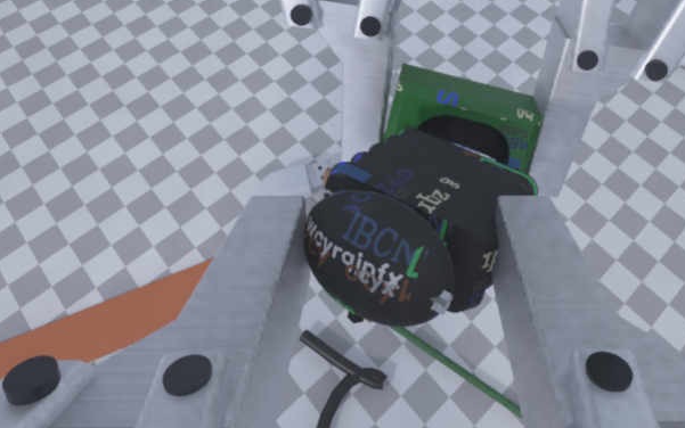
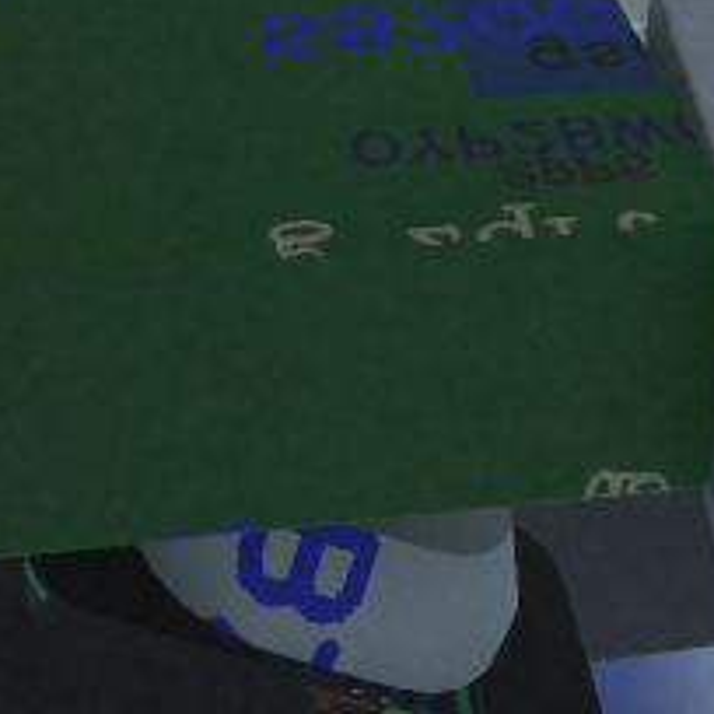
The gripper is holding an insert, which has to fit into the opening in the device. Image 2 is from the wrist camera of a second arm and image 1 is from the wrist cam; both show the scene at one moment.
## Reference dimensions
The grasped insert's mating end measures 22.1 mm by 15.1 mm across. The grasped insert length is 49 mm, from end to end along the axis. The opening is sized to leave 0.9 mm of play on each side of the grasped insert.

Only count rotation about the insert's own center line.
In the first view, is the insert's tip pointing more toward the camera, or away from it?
away
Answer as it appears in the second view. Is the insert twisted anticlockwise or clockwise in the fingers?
anticlockwise
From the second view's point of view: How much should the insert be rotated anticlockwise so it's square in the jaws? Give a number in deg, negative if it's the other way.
-14
